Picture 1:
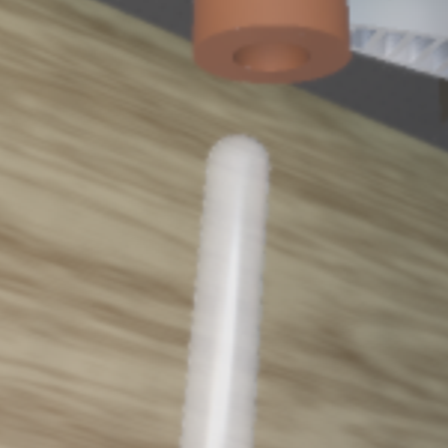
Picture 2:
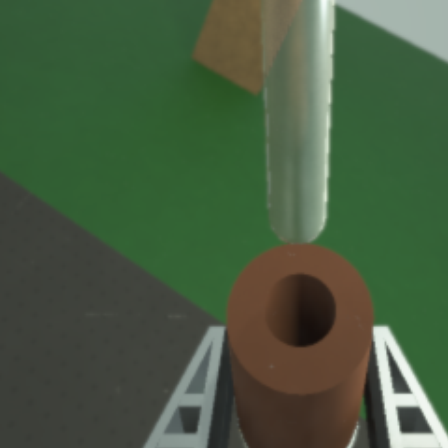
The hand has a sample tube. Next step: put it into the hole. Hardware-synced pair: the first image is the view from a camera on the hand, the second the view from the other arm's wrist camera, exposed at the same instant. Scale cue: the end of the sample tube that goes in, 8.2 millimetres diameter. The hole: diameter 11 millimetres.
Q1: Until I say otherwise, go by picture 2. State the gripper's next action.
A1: Tilt the sample tube's rear end 4.0° towards the camera, pivoting on its tip. Move the sample tube 0.0042 m towards the camera. Then guide it straight in.
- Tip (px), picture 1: (240, 136)
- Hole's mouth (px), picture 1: (271, 57)
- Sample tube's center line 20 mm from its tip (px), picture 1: (228, 294)
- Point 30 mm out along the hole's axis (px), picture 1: (274, 283)
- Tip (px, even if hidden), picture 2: (297, 233)
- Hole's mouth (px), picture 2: (300, 307)
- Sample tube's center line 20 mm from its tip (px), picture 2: (297, 121)
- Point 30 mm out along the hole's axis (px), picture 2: (303, 160)
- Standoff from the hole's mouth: 0.0114 m
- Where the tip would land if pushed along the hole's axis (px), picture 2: (296, 281)
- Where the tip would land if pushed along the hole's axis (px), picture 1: (241, 57)
